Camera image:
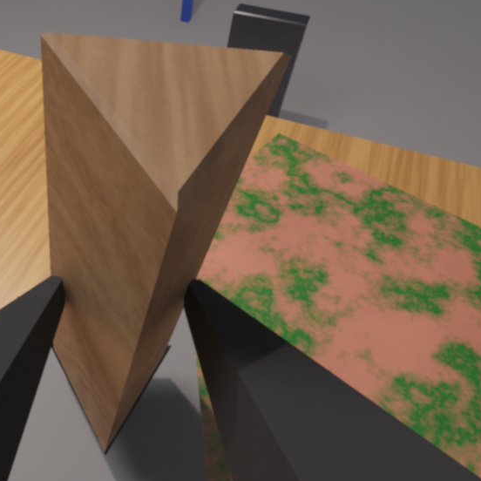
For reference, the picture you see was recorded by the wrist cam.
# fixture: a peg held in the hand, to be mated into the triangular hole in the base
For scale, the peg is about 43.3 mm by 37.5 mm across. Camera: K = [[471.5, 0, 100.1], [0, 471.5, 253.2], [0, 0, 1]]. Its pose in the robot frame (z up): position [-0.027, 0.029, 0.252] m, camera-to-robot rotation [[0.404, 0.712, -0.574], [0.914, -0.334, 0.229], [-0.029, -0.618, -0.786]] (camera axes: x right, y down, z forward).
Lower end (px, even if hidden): (107, 383)
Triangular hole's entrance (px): (108, 377)
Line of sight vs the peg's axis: 20°
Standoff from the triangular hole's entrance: 10 mm
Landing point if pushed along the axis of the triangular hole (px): (107, 393)

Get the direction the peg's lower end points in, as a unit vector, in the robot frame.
[-0.08, -0.06, -0.99]

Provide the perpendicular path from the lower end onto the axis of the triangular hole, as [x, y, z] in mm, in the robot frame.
[-6.0, 3.2, 0.0]

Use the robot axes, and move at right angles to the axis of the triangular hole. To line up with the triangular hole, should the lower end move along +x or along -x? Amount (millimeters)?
6 mm -x

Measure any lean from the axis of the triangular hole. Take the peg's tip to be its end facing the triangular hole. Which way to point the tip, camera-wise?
Toward the camera.

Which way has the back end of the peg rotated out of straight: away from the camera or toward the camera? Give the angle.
Toward the camera, 3°

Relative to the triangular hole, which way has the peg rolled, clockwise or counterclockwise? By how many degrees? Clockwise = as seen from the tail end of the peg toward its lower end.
0°

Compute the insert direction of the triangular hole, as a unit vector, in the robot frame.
[0.00, 0.00, -1.00]

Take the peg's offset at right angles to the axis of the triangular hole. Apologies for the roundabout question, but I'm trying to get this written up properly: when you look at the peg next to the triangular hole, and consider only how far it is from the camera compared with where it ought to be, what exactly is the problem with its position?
It's too close to the camera

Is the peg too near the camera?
Yes

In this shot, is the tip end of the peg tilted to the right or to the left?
It's tilted to the left.
